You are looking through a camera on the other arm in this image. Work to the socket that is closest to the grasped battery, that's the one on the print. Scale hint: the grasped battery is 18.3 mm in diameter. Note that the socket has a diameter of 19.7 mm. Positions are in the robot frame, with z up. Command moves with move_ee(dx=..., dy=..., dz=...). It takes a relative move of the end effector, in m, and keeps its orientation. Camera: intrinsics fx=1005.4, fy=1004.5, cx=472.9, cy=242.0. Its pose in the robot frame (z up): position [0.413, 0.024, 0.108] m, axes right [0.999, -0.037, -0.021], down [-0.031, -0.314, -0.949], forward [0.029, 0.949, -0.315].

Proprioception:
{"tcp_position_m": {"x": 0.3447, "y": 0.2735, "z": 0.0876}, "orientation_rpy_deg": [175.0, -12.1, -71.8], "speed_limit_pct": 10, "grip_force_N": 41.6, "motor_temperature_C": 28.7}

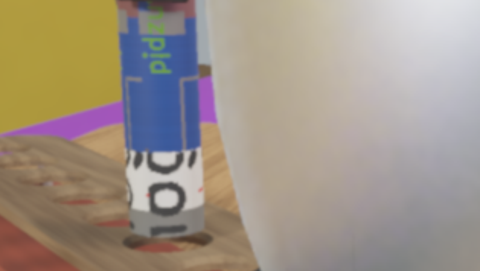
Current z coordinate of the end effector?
0.0876
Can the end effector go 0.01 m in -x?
move_ee(dx=-0.0100, dy=0.0000, dz=0.0000)
